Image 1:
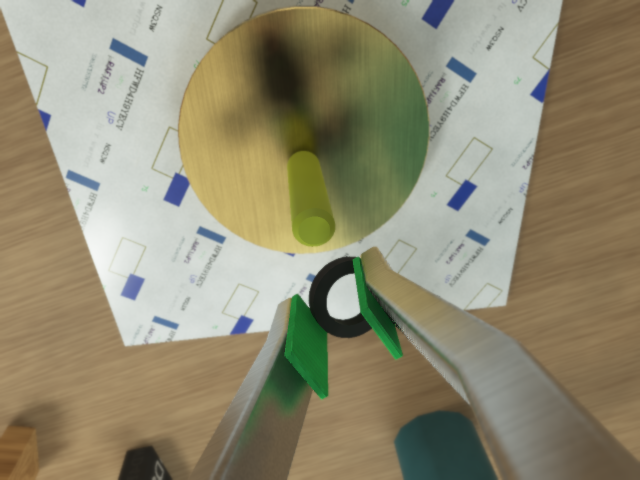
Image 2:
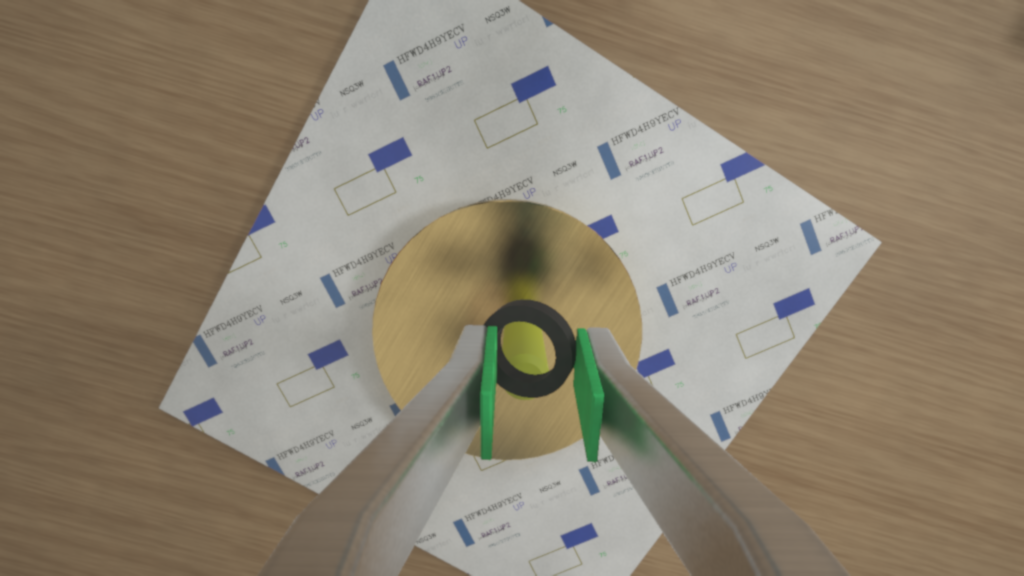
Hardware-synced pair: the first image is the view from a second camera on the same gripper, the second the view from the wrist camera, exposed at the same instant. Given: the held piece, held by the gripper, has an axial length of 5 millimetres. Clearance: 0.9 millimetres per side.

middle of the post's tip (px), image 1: (314, 230)
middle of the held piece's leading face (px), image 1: (345, 294)
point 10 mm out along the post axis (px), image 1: (316, 246)
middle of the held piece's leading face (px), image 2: (530, 345)
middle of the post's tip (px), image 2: (525, 379)
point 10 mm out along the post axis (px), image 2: (525, 393)
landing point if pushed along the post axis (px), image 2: (528, 326)
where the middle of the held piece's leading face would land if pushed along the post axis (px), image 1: (338, 264)
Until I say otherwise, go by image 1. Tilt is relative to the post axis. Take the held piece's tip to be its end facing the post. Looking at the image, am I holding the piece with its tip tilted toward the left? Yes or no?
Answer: Yes
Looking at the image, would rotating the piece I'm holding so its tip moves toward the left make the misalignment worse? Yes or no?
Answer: Yes
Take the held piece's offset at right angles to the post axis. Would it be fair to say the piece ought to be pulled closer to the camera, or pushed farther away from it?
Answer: pulled
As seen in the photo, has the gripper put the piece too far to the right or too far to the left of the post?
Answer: It has put it too far to the right.
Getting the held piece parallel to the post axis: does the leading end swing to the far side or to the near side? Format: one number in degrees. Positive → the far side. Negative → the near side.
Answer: -14
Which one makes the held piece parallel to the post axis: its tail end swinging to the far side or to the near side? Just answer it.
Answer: far side
